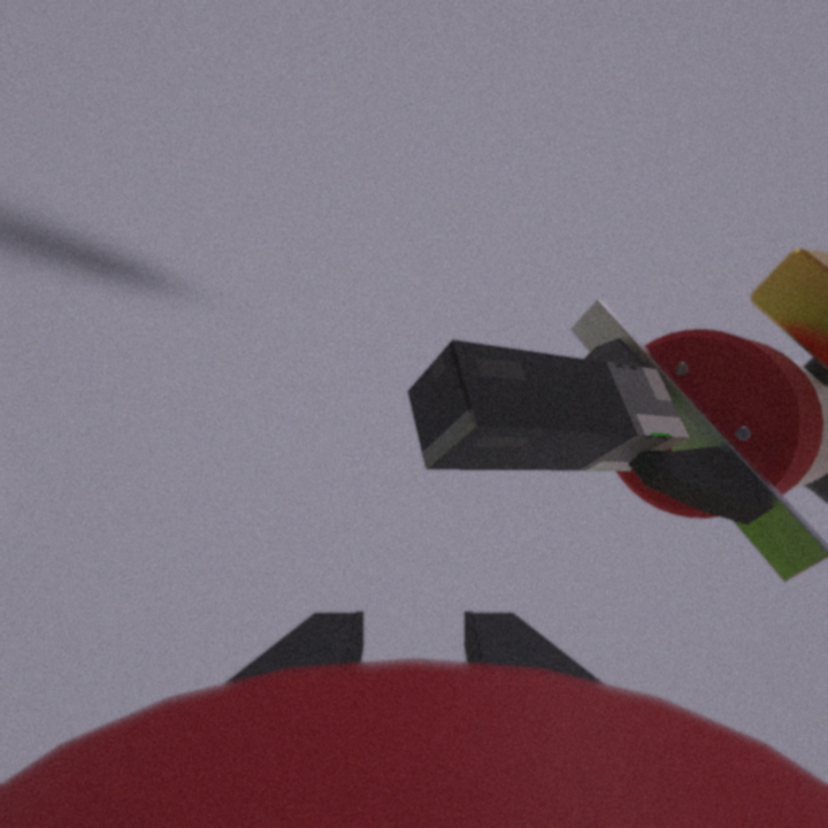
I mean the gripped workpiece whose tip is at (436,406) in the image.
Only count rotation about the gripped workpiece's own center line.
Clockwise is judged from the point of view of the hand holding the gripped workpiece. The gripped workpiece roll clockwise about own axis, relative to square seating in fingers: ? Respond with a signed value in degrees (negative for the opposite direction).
-12
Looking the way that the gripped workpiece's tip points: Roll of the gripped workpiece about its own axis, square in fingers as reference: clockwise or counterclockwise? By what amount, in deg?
12 degrees counterclockwise
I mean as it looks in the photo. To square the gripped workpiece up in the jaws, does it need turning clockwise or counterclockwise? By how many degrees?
12 degrees counterclockwise
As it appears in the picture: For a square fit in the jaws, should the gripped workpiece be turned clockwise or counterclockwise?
Counterclockwise
